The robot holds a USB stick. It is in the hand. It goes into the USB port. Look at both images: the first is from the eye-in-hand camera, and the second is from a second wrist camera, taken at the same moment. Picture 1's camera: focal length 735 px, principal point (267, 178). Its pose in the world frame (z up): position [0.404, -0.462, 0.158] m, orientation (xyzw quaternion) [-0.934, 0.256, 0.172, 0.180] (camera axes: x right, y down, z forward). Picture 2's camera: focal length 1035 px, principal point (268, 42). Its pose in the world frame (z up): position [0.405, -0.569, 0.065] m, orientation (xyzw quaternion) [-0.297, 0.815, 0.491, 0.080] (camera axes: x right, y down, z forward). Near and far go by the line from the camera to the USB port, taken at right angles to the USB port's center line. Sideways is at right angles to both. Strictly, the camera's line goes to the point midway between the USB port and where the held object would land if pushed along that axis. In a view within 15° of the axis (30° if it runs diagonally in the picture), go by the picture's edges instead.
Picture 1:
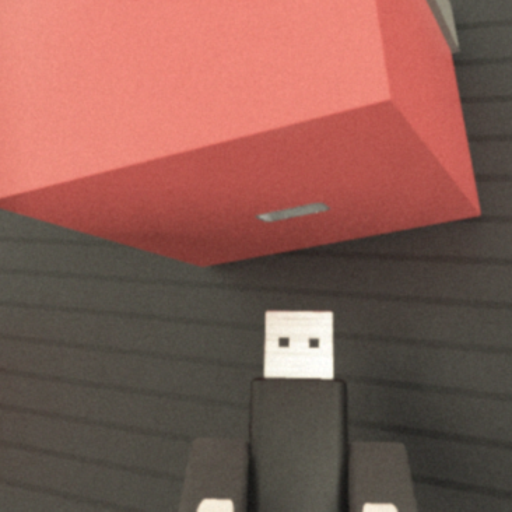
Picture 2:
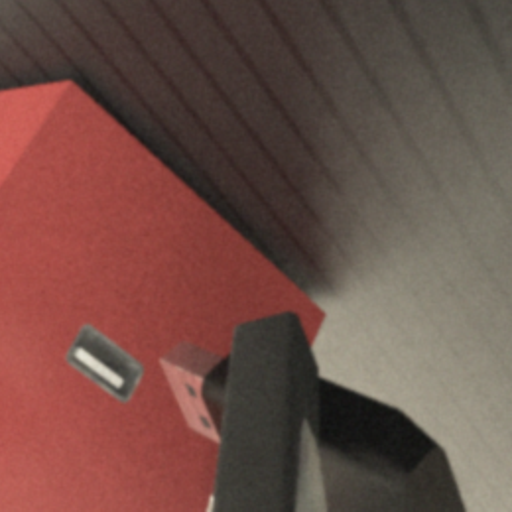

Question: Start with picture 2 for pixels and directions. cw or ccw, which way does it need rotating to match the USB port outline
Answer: ccw

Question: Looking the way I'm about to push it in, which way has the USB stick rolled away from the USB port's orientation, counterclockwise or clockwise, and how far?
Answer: Clockwise, 23°.

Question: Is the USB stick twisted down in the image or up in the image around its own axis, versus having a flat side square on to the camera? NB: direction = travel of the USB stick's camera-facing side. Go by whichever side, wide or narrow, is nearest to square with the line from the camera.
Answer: Up

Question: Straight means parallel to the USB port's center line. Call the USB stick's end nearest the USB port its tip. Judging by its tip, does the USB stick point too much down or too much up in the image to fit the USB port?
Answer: up

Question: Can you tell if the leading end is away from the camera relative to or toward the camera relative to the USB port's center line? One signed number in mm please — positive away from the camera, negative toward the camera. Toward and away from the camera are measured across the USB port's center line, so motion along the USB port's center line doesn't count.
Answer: 0.5

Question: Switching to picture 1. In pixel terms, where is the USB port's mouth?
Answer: (292, 212)

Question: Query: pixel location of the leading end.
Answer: (299, 313)

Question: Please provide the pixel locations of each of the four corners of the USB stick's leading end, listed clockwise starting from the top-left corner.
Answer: (265, 310), (332, 311), (331, 317), (266, 316)

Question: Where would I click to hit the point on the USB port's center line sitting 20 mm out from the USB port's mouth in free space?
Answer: (303, 318)

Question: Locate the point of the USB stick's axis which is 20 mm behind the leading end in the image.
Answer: (298, 429)

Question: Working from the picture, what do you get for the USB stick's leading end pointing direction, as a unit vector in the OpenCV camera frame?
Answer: [0.03, -0.91, 0.40]

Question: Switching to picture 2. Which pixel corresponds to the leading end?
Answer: (185, 383)

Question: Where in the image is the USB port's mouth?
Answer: (105, 363)

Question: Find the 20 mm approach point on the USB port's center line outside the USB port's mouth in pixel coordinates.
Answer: (187, 380)

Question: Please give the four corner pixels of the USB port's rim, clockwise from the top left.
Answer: (85, 326), (141, 369), (125, 399), (68, 357)

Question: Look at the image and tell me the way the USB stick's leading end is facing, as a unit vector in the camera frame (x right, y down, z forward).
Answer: [-0.65, -0.03, 0.76]

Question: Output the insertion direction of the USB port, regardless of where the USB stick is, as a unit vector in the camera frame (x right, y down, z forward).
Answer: [-0.68, 0.11, 0.73]

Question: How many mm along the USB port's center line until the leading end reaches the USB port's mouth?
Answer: 19.1 mm

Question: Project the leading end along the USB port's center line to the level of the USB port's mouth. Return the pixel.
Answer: (108, 367)

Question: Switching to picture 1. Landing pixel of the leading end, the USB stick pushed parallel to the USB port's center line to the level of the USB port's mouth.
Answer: (289, 212)
